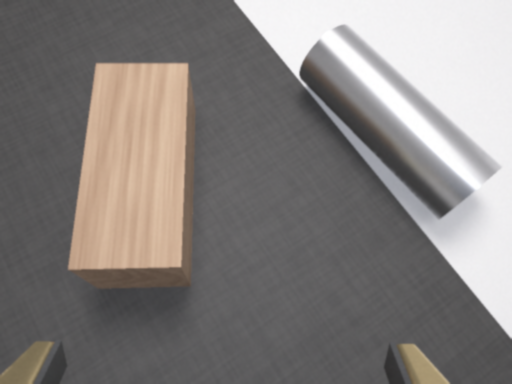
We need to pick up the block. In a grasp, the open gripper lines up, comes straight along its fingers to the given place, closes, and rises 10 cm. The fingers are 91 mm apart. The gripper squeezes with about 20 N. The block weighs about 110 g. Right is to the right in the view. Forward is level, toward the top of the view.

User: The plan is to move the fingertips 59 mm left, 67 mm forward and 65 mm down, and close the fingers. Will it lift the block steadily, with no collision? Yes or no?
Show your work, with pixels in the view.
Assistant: Open fingertips: (13, 207) and (206, 211)
Their height above the table: 18 mm
Way in: clear.
The fingers overlap it by 40 mm from their tips.
Width at the pads: 46 mm
Once gripped, the pads press on it about 5° from head-on.
Weight: about 110 g
Center of mass: (143, 174)
The pads can hold that.
Answer: Yes
